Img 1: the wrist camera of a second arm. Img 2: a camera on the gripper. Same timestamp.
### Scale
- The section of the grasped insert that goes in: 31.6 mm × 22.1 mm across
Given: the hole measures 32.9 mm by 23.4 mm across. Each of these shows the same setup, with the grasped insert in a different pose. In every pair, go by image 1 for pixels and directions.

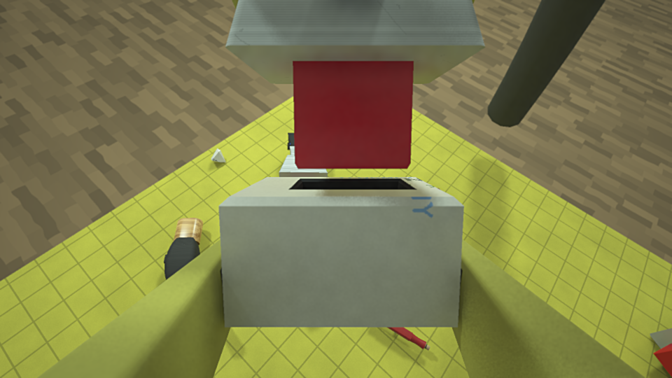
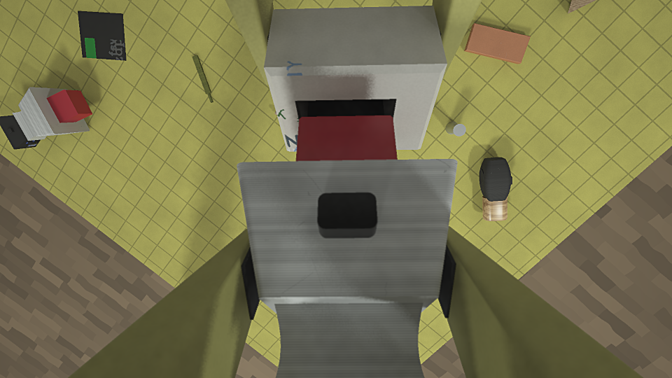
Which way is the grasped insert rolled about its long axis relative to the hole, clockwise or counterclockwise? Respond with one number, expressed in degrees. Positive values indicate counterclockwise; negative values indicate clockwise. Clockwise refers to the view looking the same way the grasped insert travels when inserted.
0
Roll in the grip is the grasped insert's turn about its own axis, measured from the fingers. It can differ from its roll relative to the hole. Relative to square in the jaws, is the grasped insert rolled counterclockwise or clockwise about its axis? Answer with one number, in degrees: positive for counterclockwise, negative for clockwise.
0

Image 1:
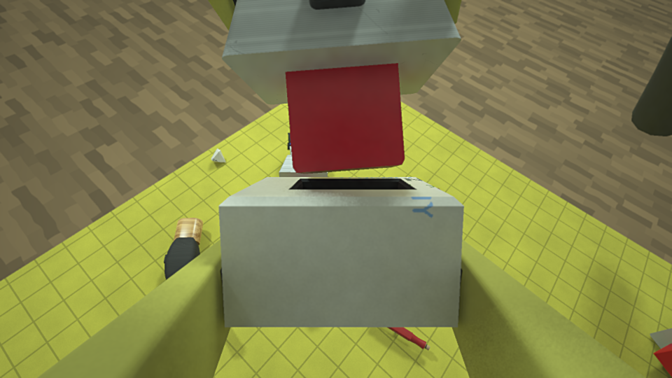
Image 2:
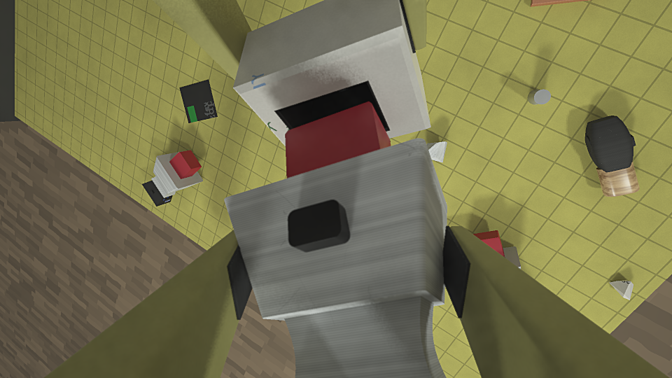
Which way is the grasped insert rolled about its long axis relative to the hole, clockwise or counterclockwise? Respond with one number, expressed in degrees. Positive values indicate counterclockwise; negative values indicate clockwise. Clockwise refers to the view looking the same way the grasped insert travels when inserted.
0
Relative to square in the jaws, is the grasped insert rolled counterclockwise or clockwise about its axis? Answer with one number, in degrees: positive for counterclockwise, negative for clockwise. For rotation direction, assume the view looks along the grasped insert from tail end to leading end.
21

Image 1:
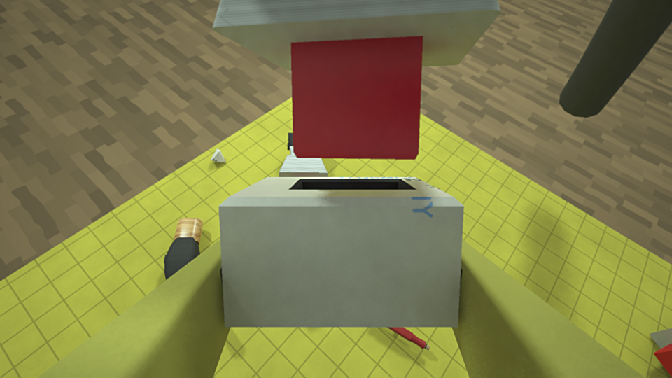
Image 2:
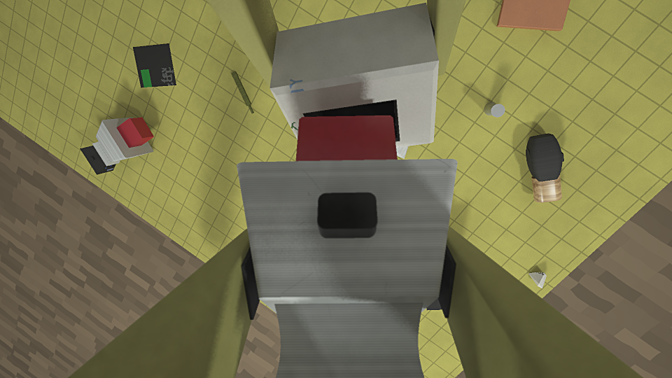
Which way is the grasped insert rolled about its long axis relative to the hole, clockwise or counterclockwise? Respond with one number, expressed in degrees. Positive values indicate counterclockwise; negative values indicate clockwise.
-10
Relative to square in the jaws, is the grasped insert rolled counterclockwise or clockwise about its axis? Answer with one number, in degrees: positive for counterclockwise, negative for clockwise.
0

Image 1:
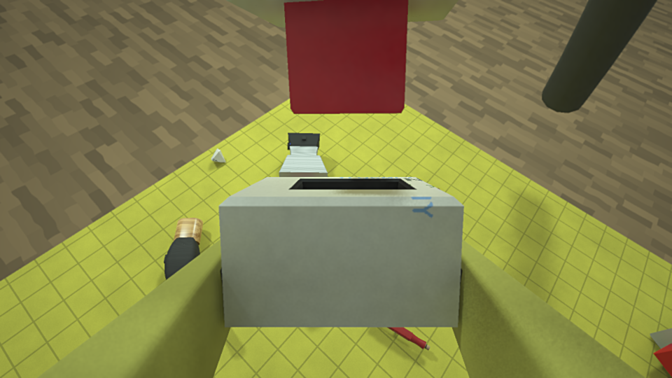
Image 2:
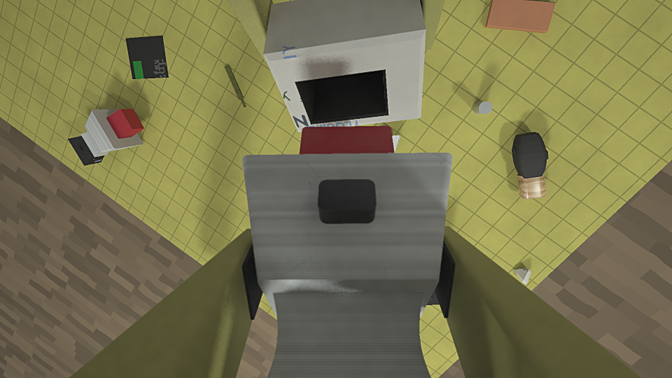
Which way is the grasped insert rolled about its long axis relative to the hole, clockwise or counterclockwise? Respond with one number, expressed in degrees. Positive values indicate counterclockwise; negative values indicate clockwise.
-8
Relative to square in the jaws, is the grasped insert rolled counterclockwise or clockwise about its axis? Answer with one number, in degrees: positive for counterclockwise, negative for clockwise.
0

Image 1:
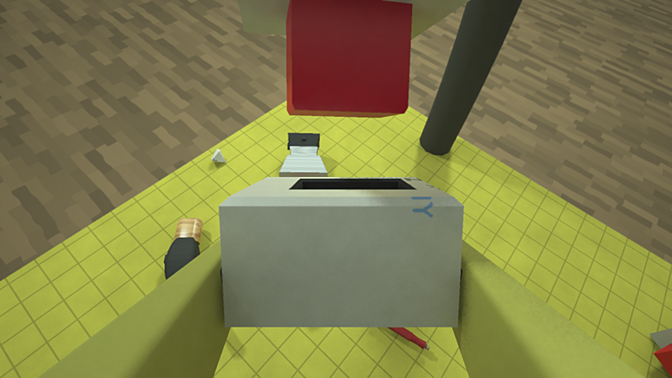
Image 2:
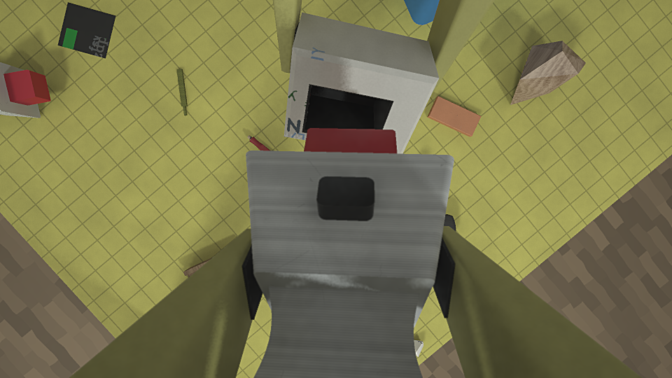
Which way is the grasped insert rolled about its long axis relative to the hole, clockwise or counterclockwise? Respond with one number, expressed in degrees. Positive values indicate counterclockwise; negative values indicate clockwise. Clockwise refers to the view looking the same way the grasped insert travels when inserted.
13
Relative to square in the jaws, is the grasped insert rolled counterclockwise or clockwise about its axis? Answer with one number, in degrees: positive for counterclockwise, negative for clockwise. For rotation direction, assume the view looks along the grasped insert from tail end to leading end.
0
